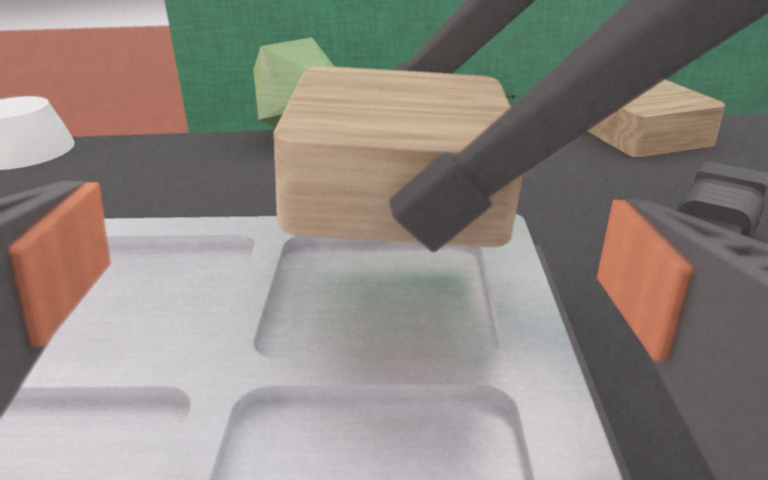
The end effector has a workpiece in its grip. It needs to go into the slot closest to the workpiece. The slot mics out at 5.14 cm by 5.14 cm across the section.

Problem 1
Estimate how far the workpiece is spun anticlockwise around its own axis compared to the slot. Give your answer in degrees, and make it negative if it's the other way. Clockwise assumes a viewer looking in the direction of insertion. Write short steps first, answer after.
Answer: Across its lower end, its midline runs from (296, 184) to (495, 196)
Matched to the slot, that would run from (295, 184) to (495, 195)
So it's rolled about 1° clockwise
Answer: -1
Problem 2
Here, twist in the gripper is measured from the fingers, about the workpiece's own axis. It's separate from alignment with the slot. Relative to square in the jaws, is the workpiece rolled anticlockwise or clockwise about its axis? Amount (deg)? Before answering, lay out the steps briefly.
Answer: Across its lower end, its midline runs from (296, 184) to (495, 196)
Square in the fingers, that would run from (294, 190) to (492, 189)
So it's rolled about 8° clockwise
Answer: clockwise, 8°
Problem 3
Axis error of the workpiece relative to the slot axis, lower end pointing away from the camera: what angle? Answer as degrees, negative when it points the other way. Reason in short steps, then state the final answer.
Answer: If it were straight, the workpiece would be seen about 65° from end-on
It's seen about 63° from end-on
Its top leans 65 - 63 = 2° nearer to the camera, so its lower end points further from the camera
Answer: 2
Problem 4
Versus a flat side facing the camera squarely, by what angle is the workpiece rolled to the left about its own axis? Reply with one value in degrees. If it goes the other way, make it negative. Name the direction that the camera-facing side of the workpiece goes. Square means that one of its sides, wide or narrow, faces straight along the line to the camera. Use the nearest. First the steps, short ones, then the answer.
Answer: Across its lower end, its midline runs from (296, 184) to (495, 196)
Square to the camera, that would run from (296, 183) to (495, 196)
So it's rolled about 1° to the right
Answer: -1
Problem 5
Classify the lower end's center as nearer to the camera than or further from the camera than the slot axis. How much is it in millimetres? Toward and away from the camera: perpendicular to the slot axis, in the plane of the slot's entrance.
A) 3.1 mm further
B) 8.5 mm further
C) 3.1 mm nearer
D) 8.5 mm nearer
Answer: B
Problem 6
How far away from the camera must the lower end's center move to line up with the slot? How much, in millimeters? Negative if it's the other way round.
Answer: -8.5
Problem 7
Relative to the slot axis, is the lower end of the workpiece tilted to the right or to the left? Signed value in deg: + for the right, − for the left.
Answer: -4
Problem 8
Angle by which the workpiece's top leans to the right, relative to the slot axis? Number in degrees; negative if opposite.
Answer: 4
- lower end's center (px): (395, 190)
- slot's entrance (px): (379, 286)
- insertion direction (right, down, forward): [0.03, 0.88, 0.48]
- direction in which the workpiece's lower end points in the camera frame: [-0.05, 0.86, 0.50]
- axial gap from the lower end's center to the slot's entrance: 20.6 mm
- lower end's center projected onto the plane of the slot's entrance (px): (397, 266)
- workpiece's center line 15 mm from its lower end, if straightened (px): (394, 127)
